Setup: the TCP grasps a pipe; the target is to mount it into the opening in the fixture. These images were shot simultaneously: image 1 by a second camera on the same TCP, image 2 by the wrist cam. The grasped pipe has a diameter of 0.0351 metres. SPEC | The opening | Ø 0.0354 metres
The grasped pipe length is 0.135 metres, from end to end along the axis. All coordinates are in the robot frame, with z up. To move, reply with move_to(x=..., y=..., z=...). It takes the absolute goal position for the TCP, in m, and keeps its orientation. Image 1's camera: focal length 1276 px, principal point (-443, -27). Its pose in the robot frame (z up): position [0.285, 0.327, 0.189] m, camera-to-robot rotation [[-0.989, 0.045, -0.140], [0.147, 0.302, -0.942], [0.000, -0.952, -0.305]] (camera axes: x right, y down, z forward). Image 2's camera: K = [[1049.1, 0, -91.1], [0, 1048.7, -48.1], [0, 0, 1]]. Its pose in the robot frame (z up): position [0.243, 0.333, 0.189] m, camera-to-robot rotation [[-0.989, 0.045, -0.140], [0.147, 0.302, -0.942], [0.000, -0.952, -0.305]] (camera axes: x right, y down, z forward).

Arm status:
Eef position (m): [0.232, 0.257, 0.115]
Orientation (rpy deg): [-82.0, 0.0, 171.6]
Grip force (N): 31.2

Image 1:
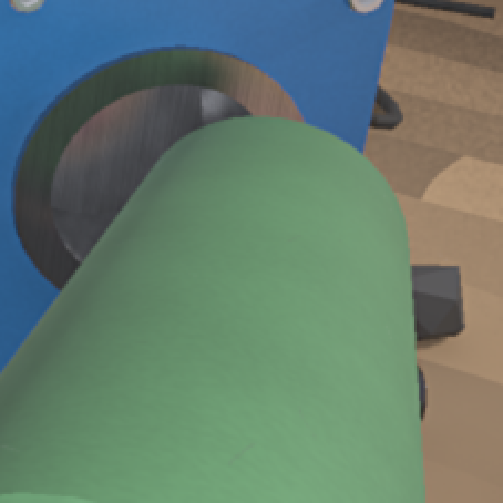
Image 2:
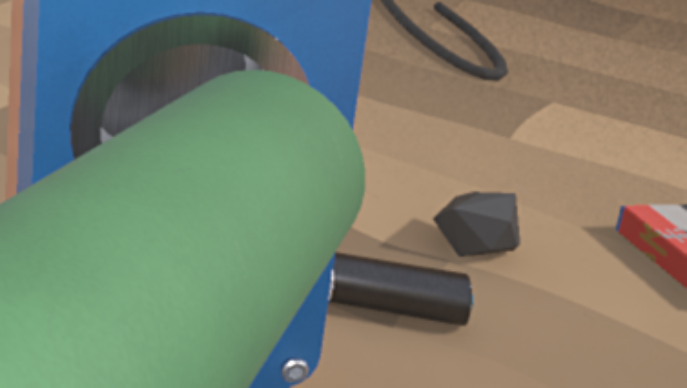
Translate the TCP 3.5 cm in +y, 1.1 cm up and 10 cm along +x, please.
move_to(x=0.332, y=0.292, z=0.126)
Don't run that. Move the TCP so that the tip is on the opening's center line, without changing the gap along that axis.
move_to(x=0.240, y=0.256, z=0.115)
